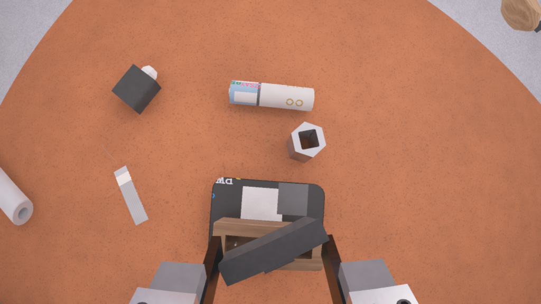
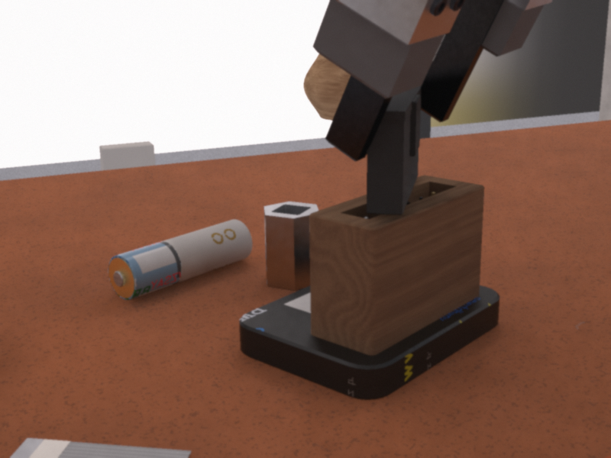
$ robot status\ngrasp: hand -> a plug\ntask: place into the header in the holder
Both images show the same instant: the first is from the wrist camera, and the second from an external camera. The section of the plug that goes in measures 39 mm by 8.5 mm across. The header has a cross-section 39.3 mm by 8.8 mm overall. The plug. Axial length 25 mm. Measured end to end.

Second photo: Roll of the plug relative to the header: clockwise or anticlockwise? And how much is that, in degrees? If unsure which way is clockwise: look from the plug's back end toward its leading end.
Anticlockwise, 28°
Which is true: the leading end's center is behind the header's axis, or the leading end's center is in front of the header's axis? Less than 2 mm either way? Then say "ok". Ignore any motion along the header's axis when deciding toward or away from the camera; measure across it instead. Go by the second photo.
ok
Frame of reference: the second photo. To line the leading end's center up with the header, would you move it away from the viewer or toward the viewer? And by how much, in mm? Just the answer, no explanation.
Toward, 1.4 mm
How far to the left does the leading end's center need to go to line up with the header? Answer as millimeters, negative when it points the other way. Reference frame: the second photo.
-1.9
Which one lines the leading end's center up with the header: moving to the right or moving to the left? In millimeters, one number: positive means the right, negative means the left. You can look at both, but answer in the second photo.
1.9
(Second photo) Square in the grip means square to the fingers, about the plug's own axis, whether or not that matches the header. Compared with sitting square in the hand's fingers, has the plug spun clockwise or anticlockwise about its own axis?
Anticlockwise
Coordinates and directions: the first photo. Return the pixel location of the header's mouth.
(269, 247)
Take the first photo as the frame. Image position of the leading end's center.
(269, 243)
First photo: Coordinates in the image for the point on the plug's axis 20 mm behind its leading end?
(272, 251)
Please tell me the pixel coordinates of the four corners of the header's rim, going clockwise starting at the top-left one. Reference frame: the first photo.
(225, 234), (313, 240), (311, 259), (224, 254)
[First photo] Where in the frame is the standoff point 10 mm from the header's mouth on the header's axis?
(270, 252)
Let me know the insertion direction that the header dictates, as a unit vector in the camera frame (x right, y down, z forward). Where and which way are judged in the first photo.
[-0.06, 0.17, 0.98]
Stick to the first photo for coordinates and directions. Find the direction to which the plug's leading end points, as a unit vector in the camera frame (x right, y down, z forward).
[-0.06, 0.17, 0.98]
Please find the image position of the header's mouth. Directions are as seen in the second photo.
(401, 198)
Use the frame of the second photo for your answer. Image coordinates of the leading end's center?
(394, 193)
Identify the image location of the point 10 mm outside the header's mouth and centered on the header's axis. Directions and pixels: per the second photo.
(402, 160)
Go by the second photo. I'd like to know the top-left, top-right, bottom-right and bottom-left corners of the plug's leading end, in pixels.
(387, 175), (417, 176), (402, 215), (366, 213)
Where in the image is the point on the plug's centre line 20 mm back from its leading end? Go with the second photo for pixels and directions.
(395, 116)
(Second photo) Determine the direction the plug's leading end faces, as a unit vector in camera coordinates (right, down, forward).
[0.02, 0.95, 0.30]
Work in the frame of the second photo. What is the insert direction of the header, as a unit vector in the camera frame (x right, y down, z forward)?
[0.02, 0.95, 0.30]
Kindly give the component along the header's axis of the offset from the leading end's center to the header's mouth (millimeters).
1.0 mm
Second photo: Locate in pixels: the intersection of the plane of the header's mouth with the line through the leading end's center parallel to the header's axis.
(394, 197)
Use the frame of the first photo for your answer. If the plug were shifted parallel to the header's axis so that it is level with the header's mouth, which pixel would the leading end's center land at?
(269, 242)
